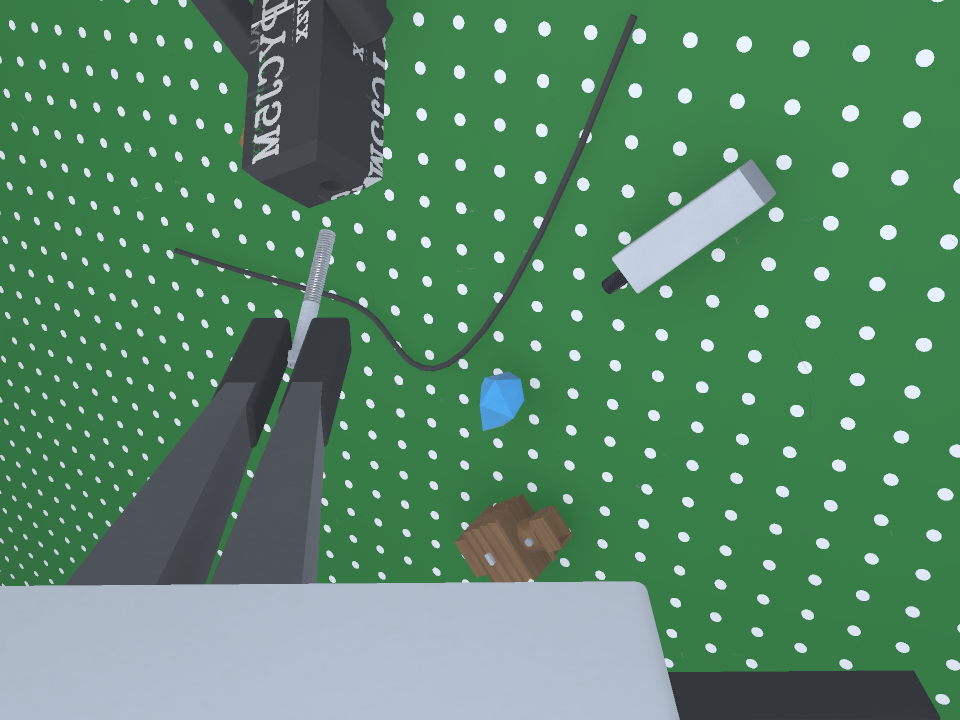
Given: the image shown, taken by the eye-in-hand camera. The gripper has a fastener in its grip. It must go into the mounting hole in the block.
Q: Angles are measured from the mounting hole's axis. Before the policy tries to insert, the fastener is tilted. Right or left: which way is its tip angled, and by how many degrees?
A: Right, 9.8 degrees
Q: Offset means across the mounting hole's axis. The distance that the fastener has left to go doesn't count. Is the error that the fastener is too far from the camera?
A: No
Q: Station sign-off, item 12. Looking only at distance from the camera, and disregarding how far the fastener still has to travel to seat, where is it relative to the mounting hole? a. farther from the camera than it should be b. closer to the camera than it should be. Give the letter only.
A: b
